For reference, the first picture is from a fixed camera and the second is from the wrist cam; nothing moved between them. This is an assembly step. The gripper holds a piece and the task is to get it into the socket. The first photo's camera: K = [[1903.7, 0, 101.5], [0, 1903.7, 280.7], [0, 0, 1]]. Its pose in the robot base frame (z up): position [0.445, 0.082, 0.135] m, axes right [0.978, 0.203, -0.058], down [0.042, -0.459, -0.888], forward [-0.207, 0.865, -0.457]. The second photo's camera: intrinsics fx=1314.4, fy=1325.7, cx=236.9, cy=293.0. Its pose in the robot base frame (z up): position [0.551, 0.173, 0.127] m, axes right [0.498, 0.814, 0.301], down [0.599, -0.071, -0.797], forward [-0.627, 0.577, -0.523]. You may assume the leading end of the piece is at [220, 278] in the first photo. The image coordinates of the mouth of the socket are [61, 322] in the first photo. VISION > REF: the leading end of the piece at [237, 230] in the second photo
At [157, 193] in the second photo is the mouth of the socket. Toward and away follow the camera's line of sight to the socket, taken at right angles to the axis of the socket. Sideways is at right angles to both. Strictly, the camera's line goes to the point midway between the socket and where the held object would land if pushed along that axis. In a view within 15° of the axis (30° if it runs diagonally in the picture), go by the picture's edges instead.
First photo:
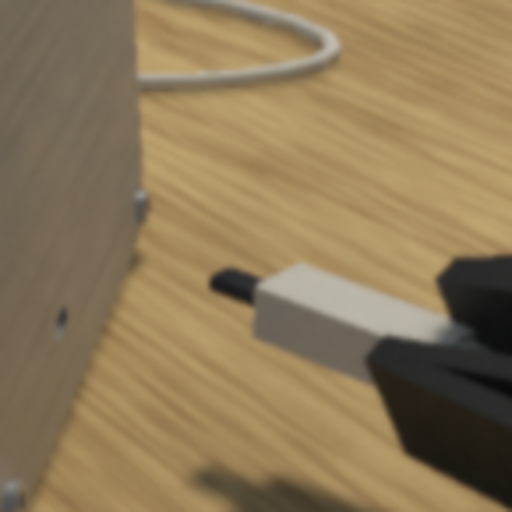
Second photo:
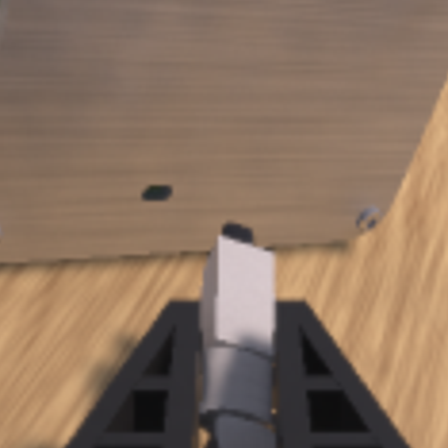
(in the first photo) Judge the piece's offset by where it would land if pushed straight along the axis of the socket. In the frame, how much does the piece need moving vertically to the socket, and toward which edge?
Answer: 7 mm, toward the bottom edge

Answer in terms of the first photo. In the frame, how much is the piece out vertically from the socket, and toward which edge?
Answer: 7 mm, toward the top edge

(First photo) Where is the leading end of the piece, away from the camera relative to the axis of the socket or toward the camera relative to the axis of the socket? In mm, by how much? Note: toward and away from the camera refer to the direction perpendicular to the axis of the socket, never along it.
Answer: toward, 1 mm

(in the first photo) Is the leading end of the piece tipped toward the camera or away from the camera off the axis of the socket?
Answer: away

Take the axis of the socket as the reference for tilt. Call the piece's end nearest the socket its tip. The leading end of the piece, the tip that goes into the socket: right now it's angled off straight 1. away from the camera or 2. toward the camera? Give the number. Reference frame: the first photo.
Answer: 1

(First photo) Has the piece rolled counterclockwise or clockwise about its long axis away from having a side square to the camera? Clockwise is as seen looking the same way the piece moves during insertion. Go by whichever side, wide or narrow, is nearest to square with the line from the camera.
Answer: counterclockwise

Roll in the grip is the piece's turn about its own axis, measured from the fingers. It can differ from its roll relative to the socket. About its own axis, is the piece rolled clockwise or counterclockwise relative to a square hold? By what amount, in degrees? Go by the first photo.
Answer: Hard to tell from this view: probably between 29° clockwise and 10° counterclockwise. A closer look or another angle would help.

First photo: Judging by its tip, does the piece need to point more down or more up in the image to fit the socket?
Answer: down

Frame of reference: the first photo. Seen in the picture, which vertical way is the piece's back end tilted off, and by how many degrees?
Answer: Down, 16°

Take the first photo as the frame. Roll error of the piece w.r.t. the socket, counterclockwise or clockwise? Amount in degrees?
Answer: Unclear from this view: somewhere between 36° clockwise and 3° counterclockwise. A closer look or another angle would help.

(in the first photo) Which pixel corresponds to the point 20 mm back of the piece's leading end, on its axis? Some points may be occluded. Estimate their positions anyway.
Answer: [346, 327]

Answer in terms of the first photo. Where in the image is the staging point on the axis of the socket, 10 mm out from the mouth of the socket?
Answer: [135, 326]

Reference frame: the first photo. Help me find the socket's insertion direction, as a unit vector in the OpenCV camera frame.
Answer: [-0.98, -0.04, 0.21]

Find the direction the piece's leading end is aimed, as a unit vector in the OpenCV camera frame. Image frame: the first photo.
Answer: [-0.74, -0.30, 0.60]

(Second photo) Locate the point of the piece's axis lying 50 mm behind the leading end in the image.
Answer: [237, 435]

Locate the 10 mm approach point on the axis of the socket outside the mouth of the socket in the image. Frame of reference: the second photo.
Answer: [183, 225]

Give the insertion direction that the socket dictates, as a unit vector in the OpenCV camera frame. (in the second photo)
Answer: [-0.50, -0.60, 0.63]

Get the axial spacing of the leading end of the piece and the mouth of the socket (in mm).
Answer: 21 mm

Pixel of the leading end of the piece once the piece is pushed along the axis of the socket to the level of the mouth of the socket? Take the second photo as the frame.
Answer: [177, 161]

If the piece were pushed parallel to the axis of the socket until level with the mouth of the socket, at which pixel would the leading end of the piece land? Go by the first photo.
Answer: [61, 271]
